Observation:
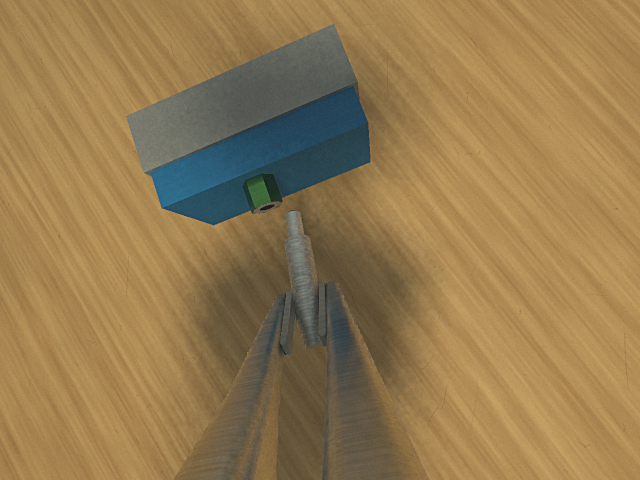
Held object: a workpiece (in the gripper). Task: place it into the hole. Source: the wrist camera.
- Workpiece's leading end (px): (292, 212)
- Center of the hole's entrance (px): (267, 207)
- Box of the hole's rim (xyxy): [259, 204, 274, 210]
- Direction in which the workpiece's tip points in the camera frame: [-0.18, -0.89, 0.42]
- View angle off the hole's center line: 75 degrees
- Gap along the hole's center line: 7.0 mm

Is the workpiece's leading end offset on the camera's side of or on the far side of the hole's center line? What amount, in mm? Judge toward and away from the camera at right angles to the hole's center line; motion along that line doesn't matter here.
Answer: Camera's side, 8.0 mm

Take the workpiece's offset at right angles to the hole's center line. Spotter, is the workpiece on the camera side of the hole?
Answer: Yes

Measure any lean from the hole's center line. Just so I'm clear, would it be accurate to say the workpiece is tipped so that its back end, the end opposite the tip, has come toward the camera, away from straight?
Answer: Yes

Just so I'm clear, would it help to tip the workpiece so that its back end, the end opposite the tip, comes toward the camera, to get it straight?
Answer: No

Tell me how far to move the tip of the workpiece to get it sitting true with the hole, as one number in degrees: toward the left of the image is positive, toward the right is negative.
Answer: 9°

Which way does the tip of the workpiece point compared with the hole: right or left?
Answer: Right
